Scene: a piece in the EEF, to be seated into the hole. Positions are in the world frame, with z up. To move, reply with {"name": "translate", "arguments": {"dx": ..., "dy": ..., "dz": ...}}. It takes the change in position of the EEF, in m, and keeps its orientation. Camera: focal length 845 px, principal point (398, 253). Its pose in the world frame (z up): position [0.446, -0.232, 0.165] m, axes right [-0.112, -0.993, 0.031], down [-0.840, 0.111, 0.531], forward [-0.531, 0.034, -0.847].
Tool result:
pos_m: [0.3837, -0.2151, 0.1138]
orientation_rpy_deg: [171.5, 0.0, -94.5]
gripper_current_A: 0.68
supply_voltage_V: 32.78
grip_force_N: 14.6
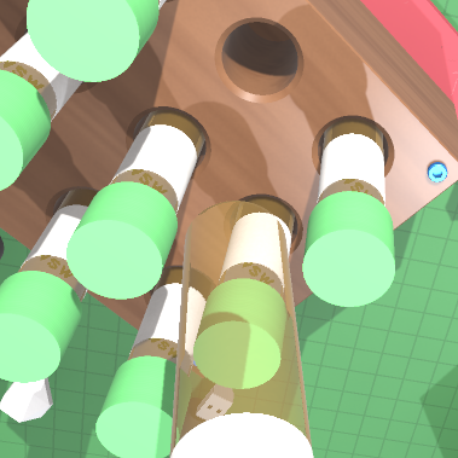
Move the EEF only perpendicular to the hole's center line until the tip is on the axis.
{"name": "translate", "arguments": {"dx": 0.0007, "dy": 0.0049, "dz": 0.0000}}
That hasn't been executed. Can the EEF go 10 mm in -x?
{"name": "translate", "arguments": {"dx": -0.0100, "dy": 0.0000, "dz": 0.0000}}
